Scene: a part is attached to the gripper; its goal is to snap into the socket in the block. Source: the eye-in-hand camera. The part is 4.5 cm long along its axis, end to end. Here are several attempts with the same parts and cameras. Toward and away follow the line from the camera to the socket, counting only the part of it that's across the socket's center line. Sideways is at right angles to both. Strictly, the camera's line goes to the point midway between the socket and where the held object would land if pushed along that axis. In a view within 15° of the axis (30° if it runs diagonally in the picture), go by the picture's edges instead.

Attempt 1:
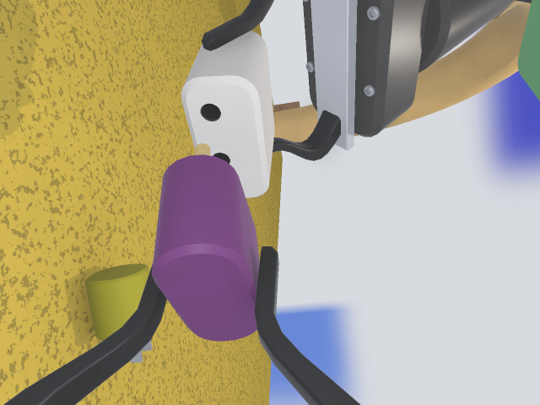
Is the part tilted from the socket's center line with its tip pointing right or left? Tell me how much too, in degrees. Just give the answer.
left, 10°

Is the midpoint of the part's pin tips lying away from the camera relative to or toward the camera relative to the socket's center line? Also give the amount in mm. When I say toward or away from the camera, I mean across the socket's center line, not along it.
away, 1 mm
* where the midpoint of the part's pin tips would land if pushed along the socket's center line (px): (220, 141)
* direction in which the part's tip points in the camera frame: [-0.11, -0.70, 0.70]
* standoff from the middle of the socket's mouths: 16 mm

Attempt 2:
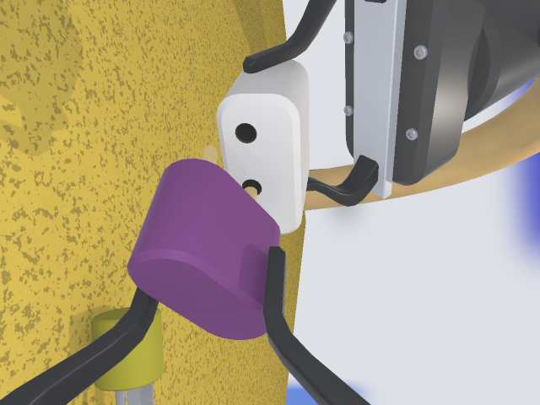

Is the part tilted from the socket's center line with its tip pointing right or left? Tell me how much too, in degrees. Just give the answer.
left, 8°

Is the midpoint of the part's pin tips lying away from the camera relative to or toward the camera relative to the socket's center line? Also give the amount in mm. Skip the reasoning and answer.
away, 4 mm
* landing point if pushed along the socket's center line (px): (234, 166)
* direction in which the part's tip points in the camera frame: [0.07, -0.72, 0.69]
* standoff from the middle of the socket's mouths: 3 mm

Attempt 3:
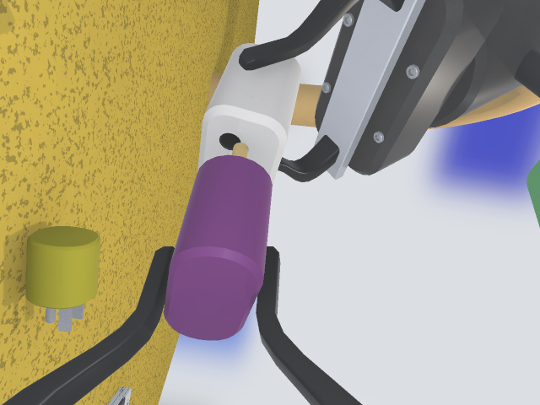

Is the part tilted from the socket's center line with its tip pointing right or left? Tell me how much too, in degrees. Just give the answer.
left, 5°
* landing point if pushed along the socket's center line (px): (236, 167)
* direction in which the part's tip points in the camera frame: [0.07, -0.72, 0.69]
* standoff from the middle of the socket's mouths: 2 mm

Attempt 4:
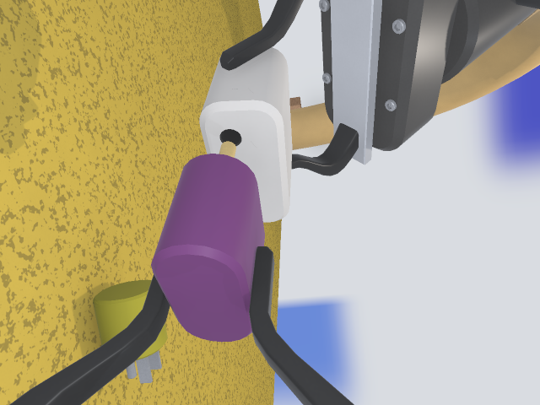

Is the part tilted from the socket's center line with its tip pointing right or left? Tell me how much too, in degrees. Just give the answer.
0°

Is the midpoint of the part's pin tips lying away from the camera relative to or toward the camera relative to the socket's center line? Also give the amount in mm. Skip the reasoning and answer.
0 mm
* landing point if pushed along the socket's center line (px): (235, 163)
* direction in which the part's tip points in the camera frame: [0.07, -0.72, 0.69]
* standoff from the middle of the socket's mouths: 4 mm

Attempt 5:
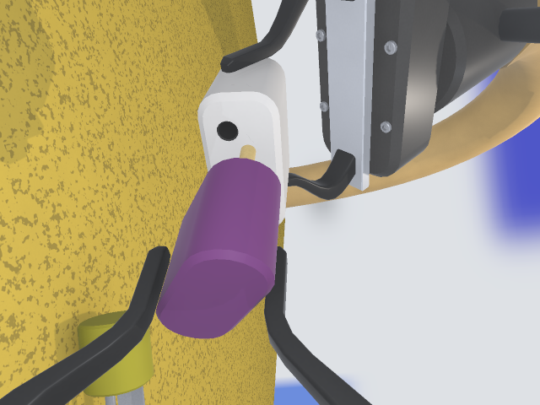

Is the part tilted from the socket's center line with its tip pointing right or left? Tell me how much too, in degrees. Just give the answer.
left, 4°

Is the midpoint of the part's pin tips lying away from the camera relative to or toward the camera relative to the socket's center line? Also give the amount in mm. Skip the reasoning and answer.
away, 1 mm
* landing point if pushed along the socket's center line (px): (238, 163)
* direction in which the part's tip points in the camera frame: [0.07, -0.72, 0.69]
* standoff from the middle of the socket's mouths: 5 mm

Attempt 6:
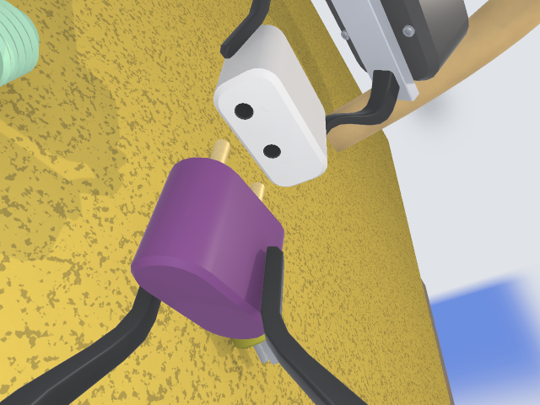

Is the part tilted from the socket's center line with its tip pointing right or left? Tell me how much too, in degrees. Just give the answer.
right, 3°

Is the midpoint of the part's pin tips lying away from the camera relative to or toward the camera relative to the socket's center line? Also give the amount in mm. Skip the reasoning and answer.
toward, 4 mm
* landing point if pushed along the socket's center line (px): (249, 119)
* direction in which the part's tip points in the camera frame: [0.14, -0.77, 0.62]
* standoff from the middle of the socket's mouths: 24 mm
